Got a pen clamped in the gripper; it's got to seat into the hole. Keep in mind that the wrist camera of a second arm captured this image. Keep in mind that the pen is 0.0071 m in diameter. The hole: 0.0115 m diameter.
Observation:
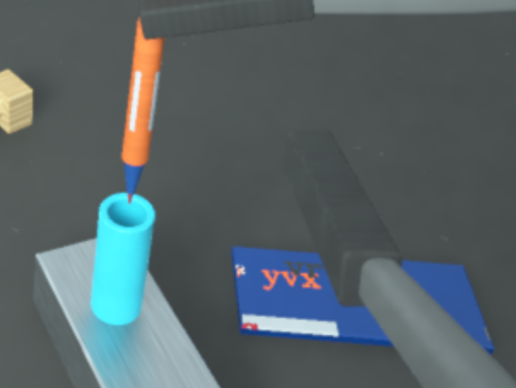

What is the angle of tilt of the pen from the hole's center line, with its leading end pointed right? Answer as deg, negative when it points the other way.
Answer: 0
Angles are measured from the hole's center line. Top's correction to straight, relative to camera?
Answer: 4° toward the camera.
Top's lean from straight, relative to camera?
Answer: 4° away from the camera.
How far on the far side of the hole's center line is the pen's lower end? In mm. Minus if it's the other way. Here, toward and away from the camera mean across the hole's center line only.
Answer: -5
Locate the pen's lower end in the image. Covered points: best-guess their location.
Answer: (129, 203)
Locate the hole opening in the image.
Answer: (127, 211)
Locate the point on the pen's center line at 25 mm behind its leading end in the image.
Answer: (138, 130)
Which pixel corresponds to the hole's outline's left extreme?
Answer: (107, 209)
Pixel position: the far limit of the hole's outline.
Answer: (129, 198)
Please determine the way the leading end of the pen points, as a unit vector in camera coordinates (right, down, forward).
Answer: [-0.08, 0.87, 0.49]
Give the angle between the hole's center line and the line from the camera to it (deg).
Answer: 46
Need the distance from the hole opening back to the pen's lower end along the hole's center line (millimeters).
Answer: 8
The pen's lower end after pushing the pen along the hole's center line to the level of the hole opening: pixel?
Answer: (126, 224)
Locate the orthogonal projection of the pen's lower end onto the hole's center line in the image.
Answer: (130, 190)
